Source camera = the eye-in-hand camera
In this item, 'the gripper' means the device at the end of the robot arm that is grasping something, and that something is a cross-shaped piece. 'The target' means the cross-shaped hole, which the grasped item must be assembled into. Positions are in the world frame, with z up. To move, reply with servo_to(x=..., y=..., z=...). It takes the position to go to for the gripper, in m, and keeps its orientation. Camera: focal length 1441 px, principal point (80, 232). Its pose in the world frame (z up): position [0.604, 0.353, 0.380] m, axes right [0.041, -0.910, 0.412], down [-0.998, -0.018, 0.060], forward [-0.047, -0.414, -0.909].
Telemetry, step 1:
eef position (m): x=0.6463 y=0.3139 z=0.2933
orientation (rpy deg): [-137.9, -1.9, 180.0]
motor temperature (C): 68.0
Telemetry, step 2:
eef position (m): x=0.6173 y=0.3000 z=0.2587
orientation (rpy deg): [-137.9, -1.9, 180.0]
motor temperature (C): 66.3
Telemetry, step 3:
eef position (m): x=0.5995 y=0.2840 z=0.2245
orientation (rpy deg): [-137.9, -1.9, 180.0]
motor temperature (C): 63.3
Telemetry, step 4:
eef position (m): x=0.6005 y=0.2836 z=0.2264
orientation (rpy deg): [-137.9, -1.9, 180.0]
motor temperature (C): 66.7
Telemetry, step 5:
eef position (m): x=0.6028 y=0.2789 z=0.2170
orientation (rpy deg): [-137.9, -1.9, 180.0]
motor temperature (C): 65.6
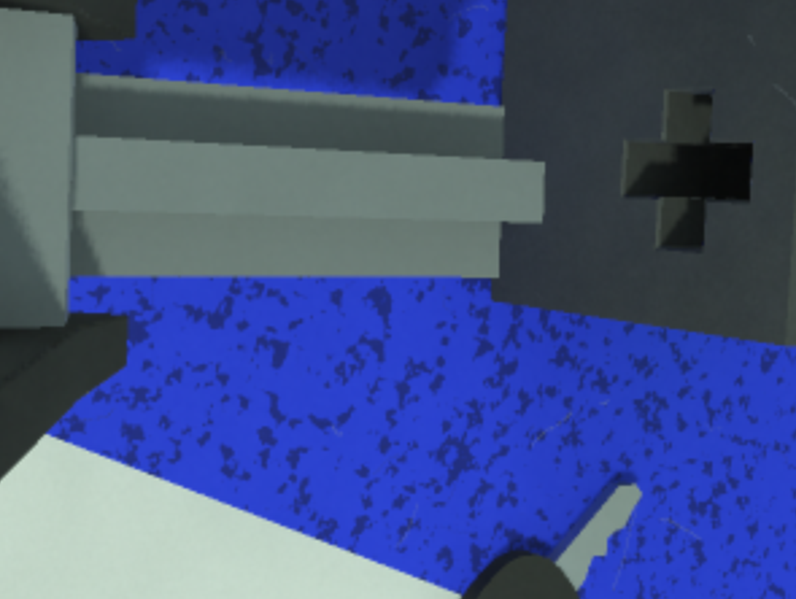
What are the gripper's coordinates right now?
x=0.6028 y=0.2789 z=0.2170
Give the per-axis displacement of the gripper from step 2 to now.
x=-0.0145 y=-0.0211 z=-0.0417
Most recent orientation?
[-137.9, -1.9, 180.0]
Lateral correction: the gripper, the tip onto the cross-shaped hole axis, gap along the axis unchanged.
servo_to(x=0.6074, y=0.2789, z=0.2175)
